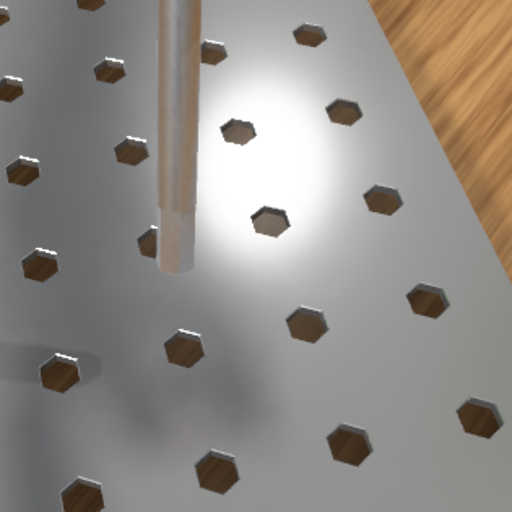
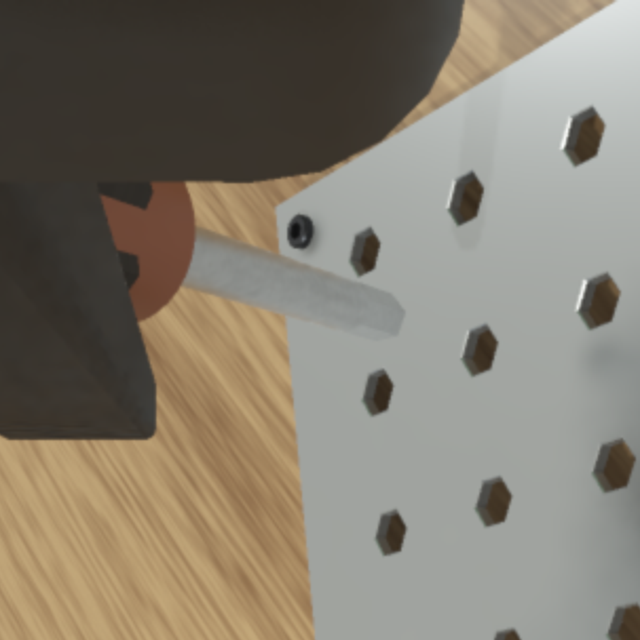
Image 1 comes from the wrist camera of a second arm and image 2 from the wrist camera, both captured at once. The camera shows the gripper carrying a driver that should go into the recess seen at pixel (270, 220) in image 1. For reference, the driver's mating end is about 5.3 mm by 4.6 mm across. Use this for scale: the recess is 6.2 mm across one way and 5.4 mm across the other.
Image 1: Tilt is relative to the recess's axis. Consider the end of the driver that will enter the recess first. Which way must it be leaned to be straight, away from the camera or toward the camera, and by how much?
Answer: Away from the camera, 24°
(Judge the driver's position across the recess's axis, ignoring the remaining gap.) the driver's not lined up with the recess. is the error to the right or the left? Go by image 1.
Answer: to the left
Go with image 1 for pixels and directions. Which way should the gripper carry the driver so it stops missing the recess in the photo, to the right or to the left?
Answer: It should carry it to the right.
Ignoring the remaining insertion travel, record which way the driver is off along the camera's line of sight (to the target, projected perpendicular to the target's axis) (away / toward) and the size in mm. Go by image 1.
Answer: Toward, 20.7 mm
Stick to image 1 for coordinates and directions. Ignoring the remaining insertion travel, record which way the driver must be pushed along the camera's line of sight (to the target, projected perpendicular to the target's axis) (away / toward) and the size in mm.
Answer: Away, 20.7 mm
